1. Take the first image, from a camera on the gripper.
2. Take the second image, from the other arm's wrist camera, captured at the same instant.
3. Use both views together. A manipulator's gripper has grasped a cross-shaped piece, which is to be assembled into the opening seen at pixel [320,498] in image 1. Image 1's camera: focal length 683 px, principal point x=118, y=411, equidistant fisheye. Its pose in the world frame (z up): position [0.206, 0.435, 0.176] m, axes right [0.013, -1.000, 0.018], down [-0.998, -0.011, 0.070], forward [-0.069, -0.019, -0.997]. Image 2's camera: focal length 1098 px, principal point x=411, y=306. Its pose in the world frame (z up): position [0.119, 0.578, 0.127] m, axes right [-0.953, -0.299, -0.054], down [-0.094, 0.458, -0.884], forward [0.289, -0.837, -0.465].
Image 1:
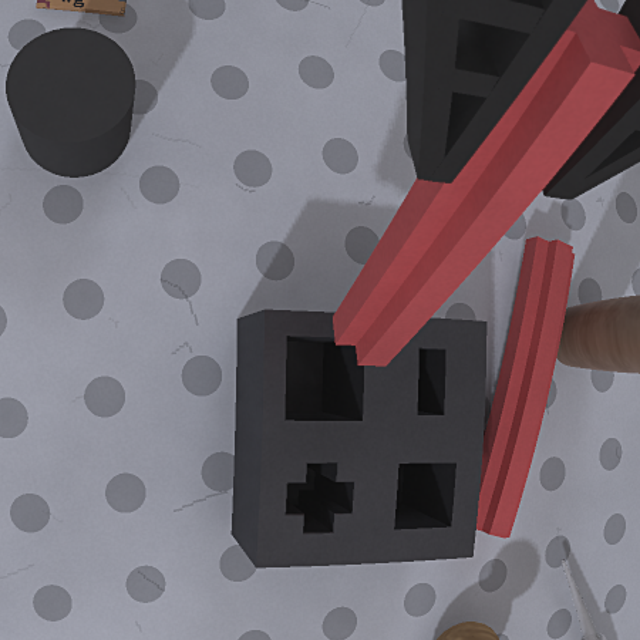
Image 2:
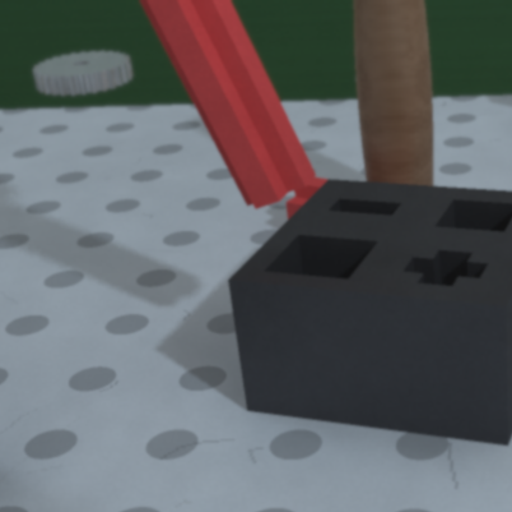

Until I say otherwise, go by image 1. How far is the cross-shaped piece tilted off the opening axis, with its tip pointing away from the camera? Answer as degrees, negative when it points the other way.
+7
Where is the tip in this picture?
x=367, y=332
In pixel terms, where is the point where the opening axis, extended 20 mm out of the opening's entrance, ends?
x=351, y=517
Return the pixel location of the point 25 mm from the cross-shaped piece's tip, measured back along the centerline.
x=411, y=274
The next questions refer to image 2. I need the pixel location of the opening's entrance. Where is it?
x=445, y=266
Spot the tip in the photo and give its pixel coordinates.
x=281, y=190
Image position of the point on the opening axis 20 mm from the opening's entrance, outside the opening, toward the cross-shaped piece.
x=441, y=172
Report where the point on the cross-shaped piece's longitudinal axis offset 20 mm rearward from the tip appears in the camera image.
x=237, y=103
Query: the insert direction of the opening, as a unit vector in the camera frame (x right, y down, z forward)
[0.05, 0.88, 0.46]
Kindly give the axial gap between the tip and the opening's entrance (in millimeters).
11.8
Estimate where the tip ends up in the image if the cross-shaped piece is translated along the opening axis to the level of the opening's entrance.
x=287, y=241
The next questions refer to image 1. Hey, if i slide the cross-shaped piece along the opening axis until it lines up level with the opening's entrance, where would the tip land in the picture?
x=348, y=334
